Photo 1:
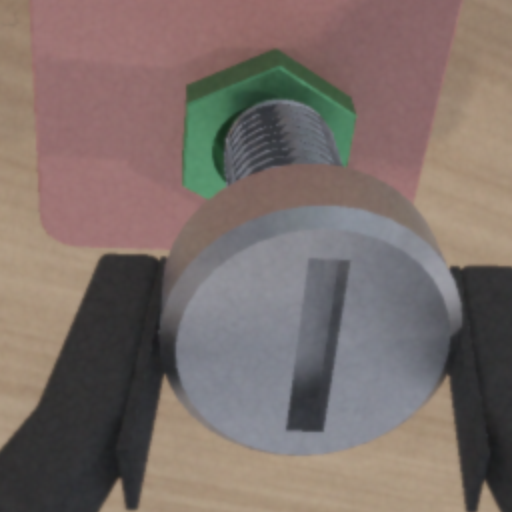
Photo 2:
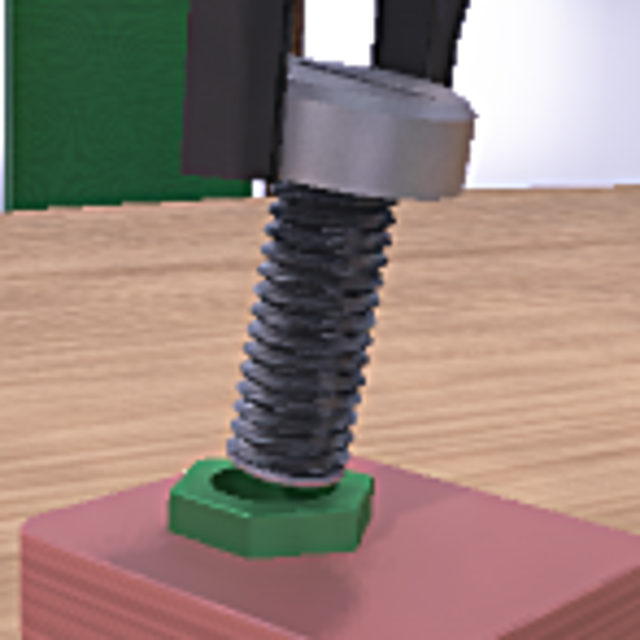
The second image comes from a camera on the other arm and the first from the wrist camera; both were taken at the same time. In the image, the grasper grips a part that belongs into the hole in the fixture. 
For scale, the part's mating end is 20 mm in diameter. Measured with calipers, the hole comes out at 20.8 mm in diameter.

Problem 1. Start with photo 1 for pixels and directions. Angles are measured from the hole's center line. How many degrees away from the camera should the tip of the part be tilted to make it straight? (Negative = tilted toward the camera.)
-9°
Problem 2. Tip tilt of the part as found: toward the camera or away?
As found, the tip is tilted 9° away from the camera.
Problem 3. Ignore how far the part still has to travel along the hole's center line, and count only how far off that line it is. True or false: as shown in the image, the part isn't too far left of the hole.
True
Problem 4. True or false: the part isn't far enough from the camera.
True
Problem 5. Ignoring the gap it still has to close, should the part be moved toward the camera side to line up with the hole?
No
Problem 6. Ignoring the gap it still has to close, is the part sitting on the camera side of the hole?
Yes
